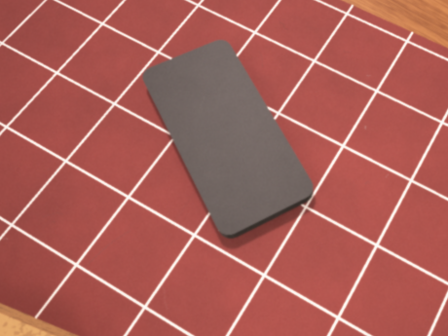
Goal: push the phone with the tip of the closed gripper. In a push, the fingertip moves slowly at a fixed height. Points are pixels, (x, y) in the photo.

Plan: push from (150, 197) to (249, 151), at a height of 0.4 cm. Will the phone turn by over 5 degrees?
Yes
